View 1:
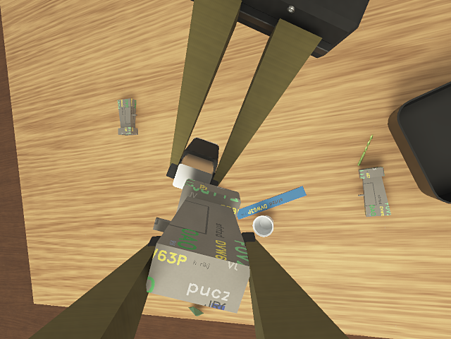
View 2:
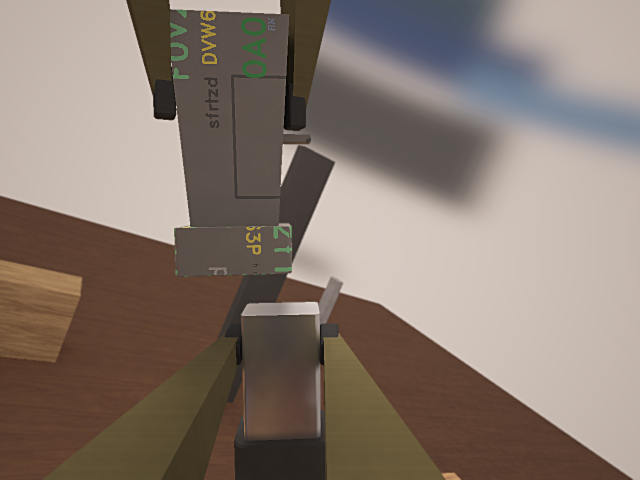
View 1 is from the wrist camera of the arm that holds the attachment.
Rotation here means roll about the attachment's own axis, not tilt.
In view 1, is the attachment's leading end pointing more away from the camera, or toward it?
Away

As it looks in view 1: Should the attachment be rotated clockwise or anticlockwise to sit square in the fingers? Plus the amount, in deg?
18.5 deg anticlockwise

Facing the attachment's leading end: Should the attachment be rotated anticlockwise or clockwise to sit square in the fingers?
Clockwise
